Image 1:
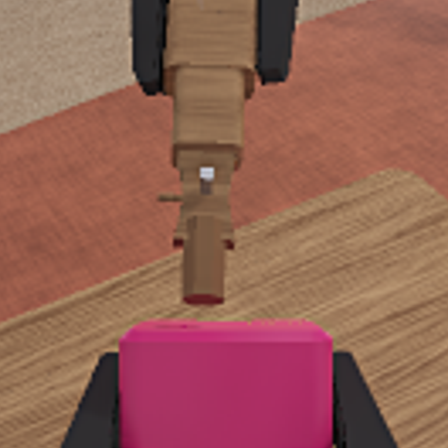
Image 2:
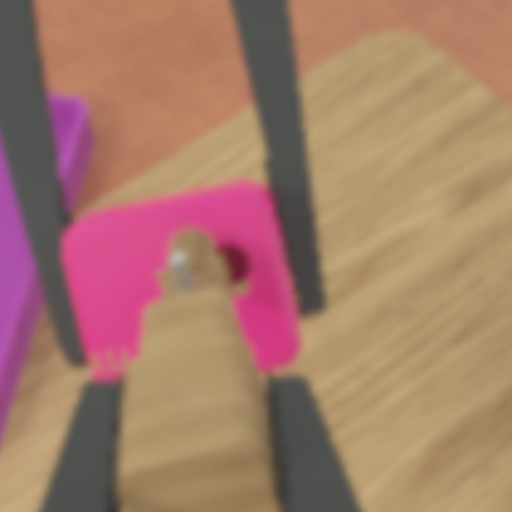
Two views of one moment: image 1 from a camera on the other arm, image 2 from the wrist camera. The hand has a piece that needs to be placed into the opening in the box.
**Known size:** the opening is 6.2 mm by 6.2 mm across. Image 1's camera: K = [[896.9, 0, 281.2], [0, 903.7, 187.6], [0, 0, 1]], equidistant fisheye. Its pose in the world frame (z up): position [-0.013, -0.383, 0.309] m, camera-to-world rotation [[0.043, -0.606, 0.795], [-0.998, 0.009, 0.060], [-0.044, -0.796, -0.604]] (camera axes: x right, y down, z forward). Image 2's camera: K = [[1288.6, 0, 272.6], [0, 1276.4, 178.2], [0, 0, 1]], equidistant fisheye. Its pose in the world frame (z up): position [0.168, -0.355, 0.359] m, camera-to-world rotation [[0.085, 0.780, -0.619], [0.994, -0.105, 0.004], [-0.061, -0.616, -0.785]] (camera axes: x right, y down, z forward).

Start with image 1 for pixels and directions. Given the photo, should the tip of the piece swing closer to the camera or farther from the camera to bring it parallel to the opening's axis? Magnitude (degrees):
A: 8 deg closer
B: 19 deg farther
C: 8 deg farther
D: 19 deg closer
B
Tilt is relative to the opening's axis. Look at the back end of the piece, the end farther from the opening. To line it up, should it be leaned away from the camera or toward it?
Toward it
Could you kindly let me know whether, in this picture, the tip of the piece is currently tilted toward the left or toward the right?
The tip is tilted toward the left.
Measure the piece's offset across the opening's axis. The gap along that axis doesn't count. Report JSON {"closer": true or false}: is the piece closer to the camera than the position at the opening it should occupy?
{"closer": true}
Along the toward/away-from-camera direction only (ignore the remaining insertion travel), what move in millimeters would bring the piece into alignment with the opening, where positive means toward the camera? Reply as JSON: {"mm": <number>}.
{"mm": -4.2}
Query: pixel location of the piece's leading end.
x=202, y=300
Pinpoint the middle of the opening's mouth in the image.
x=178, y=325
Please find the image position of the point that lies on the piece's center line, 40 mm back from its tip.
x=211, y=46
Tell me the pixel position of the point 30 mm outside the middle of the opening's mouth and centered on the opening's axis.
x=179, y=110
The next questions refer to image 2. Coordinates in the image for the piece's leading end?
x=192, y=247
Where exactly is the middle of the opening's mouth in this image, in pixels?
x=226, y=267
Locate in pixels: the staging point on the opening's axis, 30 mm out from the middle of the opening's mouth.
x=220, y=307
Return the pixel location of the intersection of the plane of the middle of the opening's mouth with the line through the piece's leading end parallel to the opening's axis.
x=193, y=243
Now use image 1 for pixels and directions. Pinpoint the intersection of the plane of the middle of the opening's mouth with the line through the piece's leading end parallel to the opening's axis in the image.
x=202, y=327
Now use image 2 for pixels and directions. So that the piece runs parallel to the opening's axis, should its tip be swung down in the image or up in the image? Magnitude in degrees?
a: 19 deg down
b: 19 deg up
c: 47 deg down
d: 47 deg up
a
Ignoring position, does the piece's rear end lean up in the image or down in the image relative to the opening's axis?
down
